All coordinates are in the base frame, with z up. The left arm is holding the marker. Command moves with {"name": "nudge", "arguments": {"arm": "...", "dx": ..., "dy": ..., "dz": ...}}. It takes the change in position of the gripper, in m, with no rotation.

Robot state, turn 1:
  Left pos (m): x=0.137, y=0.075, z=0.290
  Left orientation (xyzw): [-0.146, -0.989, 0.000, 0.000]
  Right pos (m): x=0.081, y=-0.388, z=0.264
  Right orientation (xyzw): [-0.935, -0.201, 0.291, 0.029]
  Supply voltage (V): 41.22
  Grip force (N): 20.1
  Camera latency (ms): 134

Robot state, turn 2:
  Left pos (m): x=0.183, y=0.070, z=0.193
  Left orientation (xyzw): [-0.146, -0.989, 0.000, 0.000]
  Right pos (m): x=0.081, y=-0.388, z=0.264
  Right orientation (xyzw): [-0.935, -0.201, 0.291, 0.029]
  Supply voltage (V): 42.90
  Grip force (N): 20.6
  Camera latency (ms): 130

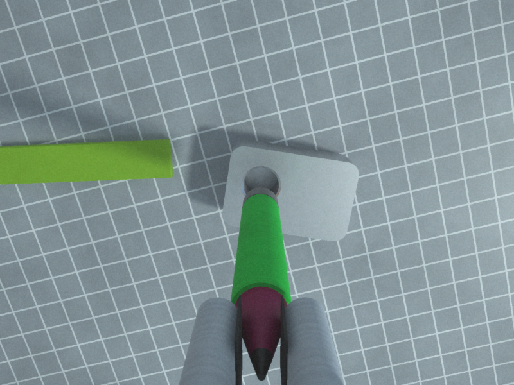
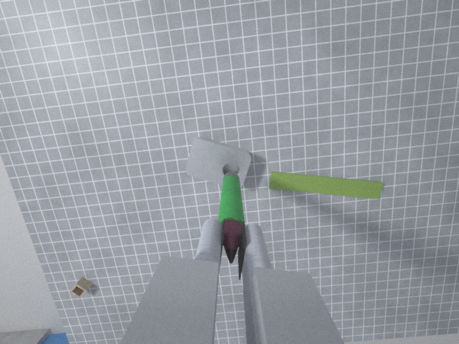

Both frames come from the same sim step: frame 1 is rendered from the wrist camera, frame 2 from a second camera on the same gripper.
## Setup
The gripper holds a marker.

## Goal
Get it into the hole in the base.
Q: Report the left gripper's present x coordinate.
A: 0.183 m
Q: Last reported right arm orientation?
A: [-0.935, -0.201, 0.291, 0.029]
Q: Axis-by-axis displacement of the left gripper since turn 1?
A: x=0.046, y=-0.005, z=-0.097
